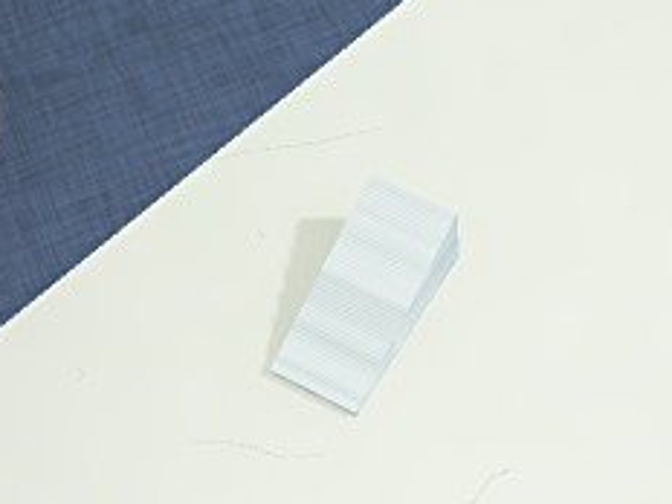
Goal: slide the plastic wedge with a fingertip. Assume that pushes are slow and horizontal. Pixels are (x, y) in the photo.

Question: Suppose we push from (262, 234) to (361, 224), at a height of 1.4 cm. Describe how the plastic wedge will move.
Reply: It slides, and turns clockwise by about 25° (seen from above).
